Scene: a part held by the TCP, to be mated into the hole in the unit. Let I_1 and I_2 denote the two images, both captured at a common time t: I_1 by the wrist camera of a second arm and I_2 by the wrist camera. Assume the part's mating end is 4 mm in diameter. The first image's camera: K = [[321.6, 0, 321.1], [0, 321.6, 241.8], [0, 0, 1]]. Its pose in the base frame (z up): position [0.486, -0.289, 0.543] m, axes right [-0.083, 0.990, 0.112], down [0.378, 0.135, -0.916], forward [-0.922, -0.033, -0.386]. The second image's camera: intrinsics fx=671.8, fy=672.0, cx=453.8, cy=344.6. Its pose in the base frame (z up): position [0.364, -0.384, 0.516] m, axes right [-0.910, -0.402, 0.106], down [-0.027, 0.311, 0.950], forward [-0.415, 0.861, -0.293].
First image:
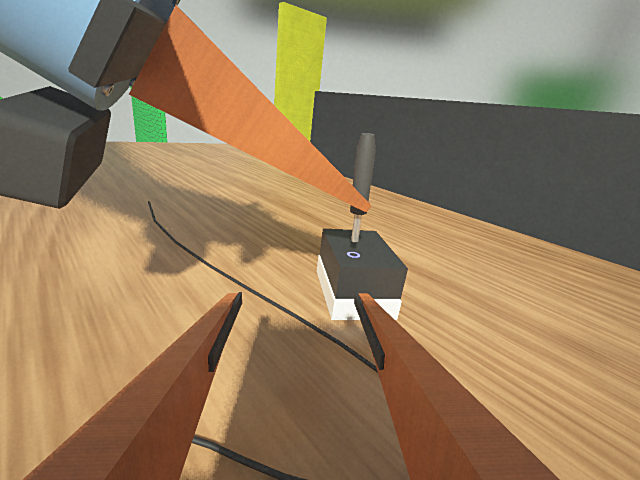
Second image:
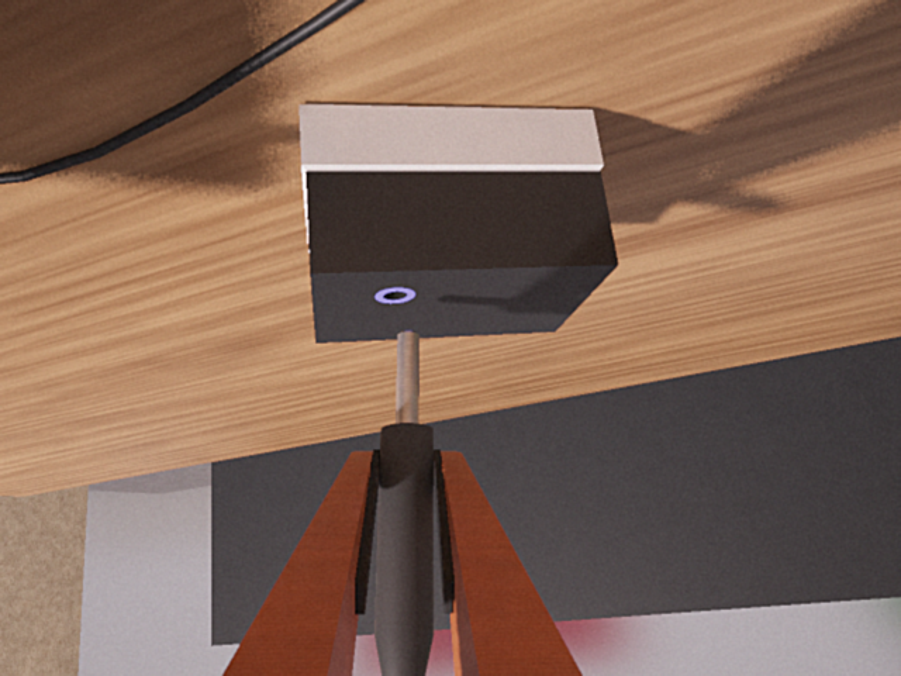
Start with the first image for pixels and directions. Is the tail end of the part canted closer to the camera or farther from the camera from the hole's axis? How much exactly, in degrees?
Closer, 7°
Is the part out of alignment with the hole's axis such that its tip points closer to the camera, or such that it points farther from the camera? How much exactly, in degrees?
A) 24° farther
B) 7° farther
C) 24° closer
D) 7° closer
B
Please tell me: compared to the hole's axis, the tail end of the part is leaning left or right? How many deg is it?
Left, 2°
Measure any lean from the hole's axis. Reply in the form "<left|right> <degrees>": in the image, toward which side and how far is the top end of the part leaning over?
left 2
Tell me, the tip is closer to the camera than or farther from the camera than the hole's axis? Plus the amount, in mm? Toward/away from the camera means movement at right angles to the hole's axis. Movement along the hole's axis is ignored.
Farther, 2 mm
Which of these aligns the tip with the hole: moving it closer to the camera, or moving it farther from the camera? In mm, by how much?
Closer, 2 mm
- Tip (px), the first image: x=354, y=241
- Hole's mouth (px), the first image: x=353, y=254
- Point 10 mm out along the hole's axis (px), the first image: x=356, y=238
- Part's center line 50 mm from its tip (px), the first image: x=366, y=149
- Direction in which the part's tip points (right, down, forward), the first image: [-0.06, 0.87, 0.49]
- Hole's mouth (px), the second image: x=395, y=295
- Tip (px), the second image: x=408, y=333
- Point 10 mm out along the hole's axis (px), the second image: x=399, y=347
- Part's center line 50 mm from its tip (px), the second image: x=404, y=633
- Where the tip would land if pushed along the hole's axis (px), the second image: x=405, y=295
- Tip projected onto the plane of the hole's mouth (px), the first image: x=352, y=253
